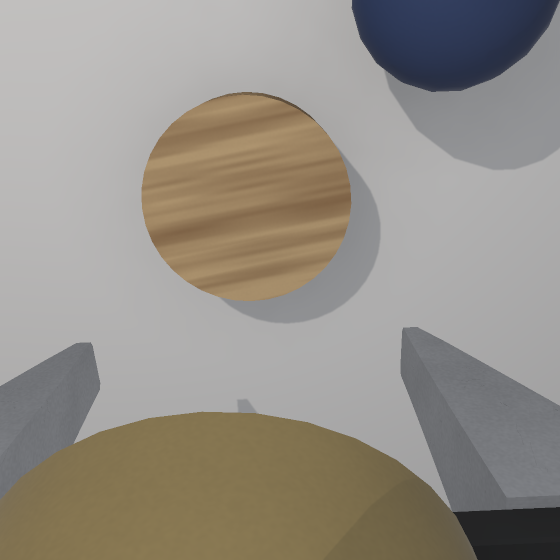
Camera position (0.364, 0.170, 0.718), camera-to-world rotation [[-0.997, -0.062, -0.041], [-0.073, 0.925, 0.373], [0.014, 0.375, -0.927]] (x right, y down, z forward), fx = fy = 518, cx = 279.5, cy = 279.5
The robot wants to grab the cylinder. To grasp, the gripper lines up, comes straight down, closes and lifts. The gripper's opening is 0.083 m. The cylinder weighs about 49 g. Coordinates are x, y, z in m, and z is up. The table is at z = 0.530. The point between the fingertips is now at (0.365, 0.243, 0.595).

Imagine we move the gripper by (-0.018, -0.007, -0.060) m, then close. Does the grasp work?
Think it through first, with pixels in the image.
Open fingertips: (193, 266) and (413, 256)
Their height above the table: 0.005 m
Way in: a finger hits the cylinder at (177, 268).
Answer: No.
